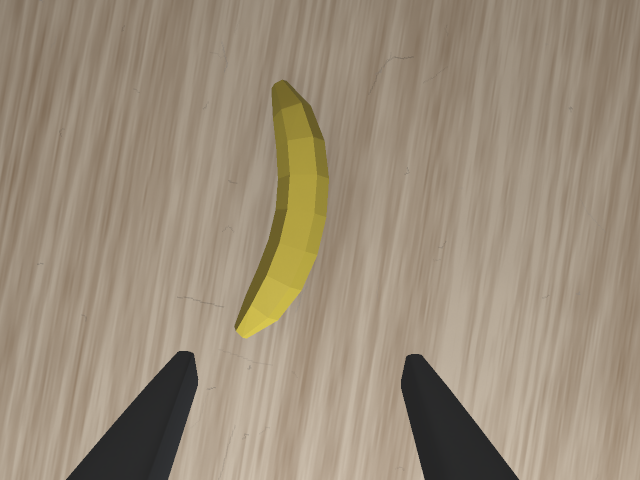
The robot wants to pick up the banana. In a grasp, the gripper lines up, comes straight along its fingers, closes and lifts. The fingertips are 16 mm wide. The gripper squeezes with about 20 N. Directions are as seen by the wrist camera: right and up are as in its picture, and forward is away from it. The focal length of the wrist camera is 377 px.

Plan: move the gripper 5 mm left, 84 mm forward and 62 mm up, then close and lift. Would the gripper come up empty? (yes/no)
no
